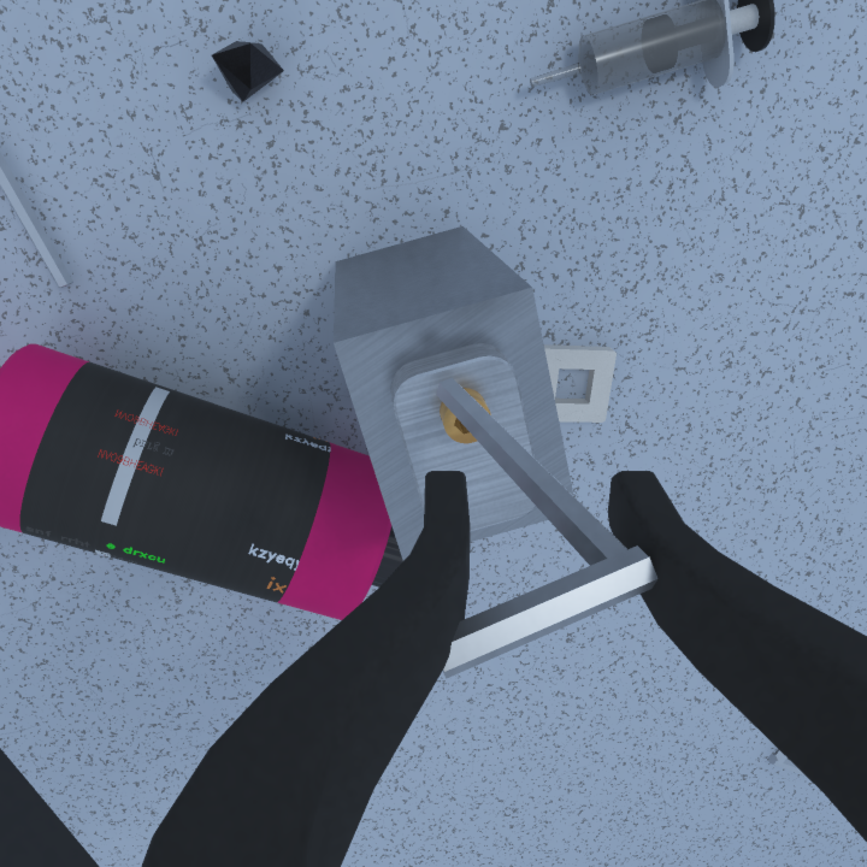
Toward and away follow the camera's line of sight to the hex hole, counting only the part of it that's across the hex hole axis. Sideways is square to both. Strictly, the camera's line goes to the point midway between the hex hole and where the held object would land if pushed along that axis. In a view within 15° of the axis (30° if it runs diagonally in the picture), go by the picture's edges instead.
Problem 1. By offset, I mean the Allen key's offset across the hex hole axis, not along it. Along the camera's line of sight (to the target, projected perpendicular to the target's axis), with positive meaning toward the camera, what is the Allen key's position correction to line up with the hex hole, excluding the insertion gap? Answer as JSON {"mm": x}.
{"mm": -9.5}
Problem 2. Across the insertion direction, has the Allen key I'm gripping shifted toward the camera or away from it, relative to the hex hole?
It has shifted toward the camera.
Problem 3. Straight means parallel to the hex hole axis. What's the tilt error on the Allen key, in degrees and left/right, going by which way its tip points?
9° left
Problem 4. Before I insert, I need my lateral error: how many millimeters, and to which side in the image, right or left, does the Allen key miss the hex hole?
1.5 mm, left
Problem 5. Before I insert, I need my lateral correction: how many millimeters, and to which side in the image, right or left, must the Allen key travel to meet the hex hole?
1.5 mm, right
